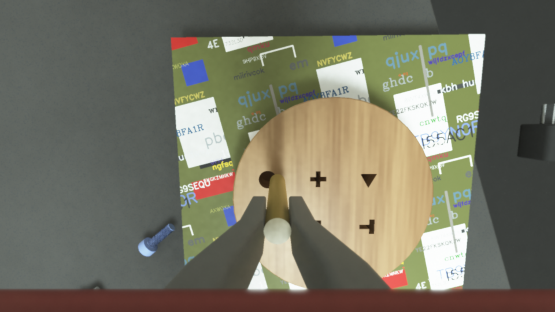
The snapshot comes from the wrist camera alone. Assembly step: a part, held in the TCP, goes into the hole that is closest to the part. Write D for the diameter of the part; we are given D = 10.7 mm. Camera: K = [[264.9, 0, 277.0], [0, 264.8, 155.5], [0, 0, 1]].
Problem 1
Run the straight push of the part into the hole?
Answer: No. Move the part 6.9 mm to the left and 1.0 mm toward the top of the picture. Then guide it straight in.
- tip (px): [277, 181]
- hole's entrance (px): [267, 179]
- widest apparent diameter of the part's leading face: 15 px
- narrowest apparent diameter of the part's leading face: 15 px
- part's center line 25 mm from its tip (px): [277, 190]
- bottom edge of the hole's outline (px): [267, 188]
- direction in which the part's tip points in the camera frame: [0.00, -0.13, 0.99]
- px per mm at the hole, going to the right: 1.4

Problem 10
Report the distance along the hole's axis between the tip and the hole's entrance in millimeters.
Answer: Hard to tell from nearly end-on: about 0 to 6 mm. A side view would settle it.
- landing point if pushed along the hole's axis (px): [277, 181]
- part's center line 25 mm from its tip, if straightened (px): [277, 190]
